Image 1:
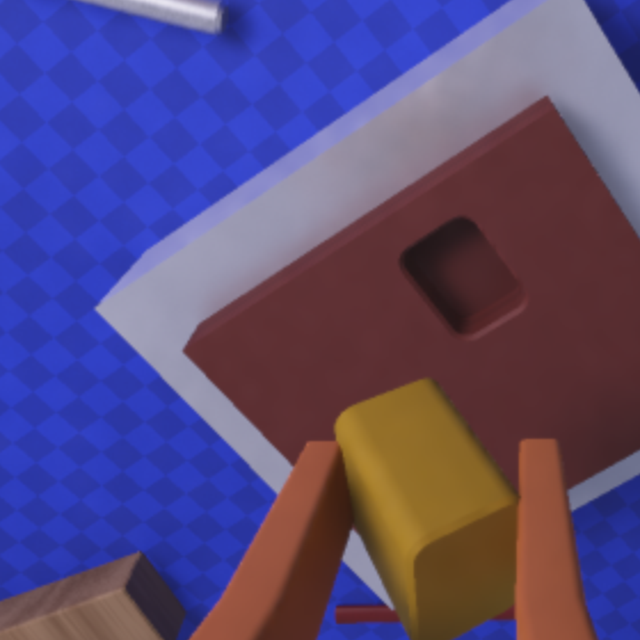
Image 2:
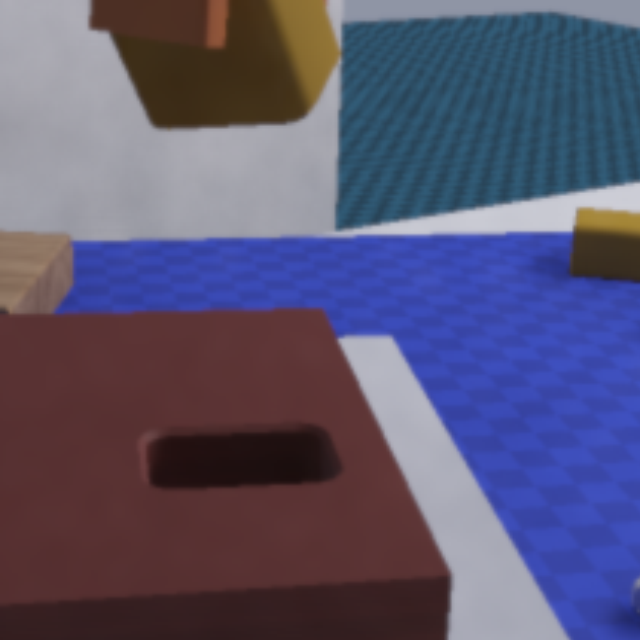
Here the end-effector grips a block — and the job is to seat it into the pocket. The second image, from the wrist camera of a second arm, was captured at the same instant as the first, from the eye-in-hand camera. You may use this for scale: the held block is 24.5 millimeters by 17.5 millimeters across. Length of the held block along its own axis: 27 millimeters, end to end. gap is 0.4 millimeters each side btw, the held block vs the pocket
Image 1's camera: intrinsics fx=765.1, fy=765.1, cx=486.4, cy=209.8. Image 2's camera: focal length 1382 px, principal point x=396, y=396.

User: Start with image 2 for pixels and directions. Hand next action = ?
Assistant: Tilt the block's tail end 19.5 deg right and 20.8 deg away from the camera, pivoting on its leading end. Roll it 30.7 deg counterclockwise, as seen from its tail end. Shift the block 0.7 mm left and 14.2 mm towards the camera. Then guide it straight in.
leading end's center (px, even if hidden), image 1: x=391, y=445
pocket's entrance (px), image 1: x=464, y=280
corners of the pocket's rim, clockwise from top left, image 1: x=396, y=258, x=467, y=213, x=531, y=301, x=462, y=343
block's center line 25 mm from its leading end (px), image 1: x=464, y=569
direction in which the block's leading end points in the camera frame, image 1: [-0.49, -0.44, 0.75]
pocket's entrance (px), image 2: x=239, y=454
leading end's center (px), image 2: x=247, y=91
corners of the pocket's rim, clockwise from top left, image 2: x=144, y=431, x=319, y=424, x=340, y=478, x=150, y=487
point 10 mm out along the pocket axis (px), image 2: x=239, y=387
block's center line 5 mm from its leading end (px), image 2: x=234, y=59
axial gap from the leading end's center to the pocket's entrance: 47.2 mm
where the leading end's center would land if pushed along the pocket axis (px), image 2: x=244, y=413
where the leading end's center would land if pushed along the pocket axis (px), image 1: x=405, y=306
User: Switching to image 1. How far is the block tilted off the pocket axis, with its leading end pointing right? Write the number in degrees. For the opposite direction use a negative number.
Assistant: -27.2
